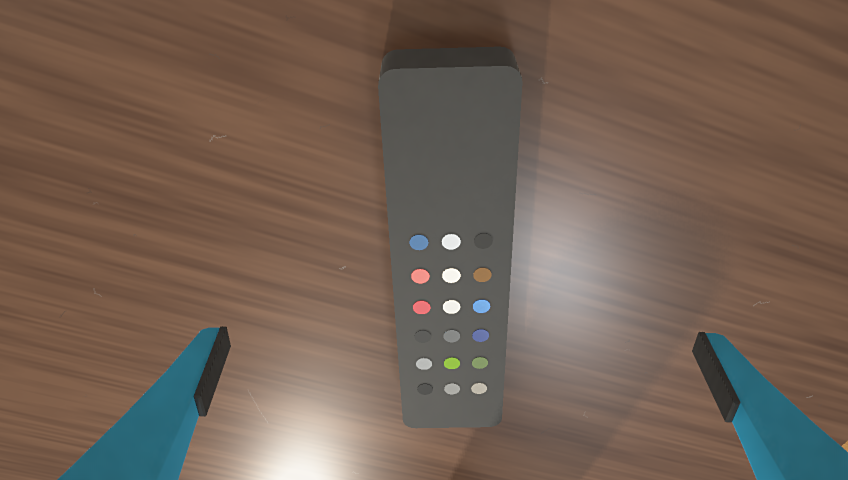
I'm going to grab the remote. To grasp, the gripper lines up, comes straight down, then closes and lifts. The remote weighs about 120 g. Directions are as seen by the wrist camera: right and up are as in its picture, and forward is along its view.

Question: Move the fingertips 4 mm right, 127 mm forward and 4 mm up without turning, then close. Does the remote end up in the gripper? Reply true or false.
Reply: true

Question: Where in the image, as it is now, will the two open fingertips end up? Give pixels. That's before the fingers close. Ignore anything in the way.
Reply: (333, 278) and (571, 281)

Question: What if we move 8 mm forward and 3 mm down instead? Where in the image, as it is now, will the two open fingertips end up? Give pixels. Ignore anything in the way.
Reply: (240, 342) and (679, 347)

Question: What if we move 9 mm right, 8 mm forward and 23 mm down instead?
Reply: (280, 432) and (719, 437)

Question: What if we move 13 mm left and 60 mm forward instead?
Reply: (245, 305) and (566, 309)
